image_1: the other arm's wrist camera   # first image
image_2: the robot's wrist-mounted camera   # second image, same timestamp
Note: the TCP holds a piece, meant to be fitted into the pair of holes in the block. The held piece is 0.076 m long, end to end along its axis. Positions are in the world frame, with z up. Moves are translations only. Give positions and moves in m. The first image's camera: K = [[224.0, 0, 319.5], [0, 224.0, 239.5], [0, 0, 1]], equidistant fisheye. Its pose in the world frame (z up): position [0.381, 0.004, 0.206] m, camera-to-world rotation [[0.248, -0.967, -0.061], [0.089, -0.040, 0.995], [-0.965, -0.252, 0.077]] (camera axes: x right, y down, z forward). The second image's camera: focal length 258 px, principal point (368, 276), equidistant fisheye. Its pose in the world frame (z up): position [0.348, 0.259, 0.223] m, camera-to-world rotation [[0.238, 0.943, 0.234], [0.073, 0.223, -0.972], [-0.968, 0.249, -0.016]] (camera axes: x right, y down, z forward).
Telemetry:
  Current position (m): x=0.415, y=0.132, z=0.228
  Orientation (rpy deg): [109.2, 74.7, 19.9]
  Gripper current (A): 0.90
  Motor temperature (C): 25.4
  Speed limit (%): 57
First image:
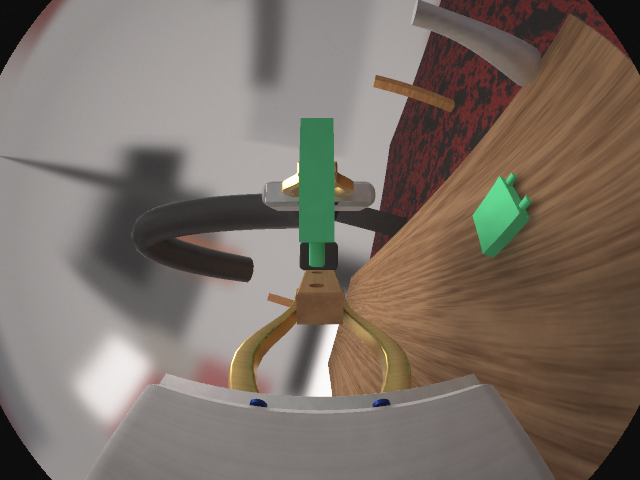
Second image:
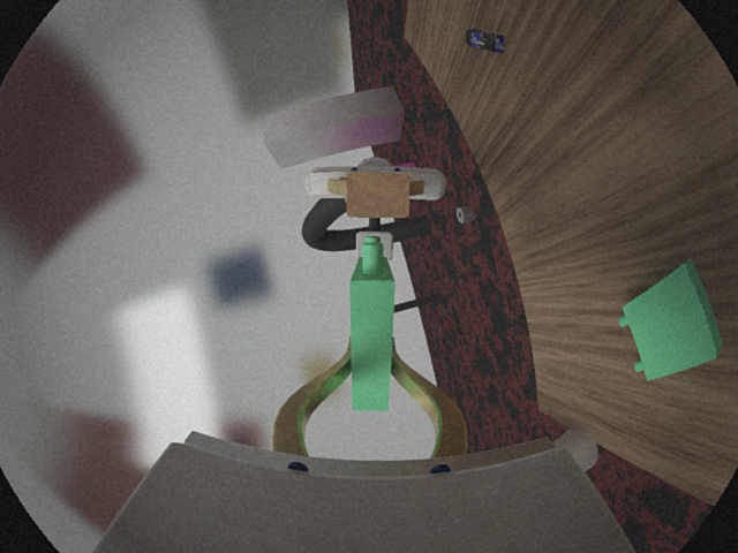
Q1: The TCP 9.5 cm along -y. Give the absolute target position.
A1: x=0.415, y=0.037, z=0.228
